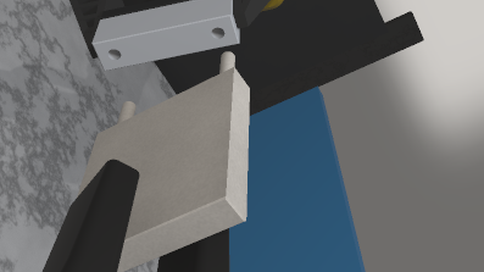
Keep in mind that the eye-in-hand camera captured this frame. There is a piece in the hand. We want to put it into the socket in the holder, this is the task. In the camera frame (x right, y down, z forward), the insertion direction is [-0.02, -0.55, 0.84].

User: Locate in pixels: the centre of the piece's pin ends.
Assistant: (177, 81)
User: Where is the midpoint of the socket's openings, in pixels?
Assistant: (165, 44)
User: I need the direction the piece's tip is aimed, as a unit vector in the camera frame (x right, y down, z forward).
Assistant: [0.00, -0.52, 0.85]
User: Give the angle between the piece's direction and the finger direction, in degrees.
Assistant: 0°
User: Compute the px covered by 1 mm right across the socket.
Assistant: 2.9
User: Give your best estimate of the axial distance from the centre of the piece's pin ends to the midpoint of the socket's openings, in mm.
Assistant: 24.3 mm
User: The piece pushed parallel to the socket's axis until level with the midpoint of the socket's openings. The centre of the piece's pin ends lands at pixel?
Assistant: (183, 40)
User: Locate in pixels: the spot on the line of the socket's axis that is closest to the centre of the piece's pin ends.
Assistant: (158, 85)
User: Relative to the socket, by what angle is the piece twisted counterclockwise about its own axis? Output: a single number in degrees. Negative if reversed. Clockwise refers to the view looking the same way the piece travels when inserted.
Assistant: 17
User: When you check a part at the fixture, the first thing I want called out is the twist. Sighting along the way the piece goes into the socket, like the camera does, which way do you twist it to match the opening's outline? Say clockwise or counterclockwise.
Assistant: clockwise
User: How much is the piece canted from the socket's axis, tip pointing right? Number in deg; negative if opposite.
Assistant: 1
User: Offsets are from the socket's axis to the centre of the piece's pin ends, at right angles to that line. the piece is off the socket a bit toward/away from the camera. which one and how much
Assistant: toward, 2.8 mm
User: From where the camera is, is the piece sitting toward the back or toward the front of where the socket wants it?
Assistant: front
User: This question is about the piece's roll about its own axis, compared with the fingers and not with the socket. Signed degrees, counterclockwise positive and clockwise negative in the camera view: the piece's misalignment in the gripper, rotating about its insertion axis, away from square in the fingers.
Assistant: -23°
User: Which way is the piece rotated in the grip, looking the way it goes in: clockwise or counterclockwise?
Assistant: clockwise
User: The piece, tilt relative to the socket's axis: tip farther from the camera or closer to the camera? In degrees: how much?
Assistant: farther, 1°
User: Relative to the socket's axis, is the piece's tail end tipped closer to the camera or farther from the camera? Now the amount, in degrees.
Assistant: closer, 1°
